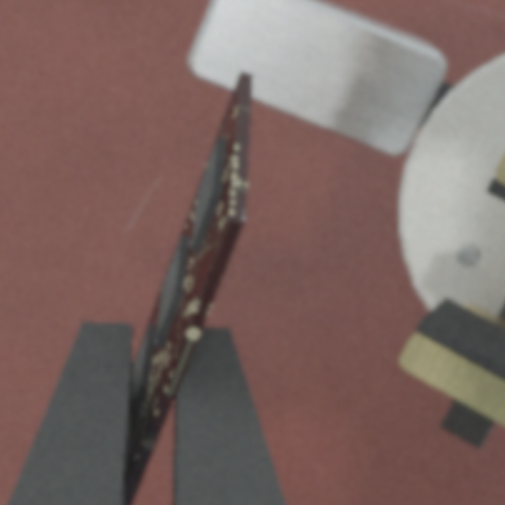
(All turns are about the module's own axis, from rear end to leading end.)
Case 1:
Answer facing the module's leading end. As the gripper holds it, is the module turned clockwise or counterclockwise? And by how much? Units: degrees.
counterclockwise, 14°
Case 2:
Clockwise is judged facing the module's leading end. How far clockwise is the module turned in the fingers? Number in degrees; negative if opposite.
-14
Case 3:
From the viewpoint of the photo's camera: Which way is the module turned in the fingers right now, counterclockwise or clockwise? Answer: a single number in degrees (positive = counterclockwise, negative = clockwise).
-14
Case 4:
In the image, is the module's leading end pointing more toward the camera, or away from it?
away
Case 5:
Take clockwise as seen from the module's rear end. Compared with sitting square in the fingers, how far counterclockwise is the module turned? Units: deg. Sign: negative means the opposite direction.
-14
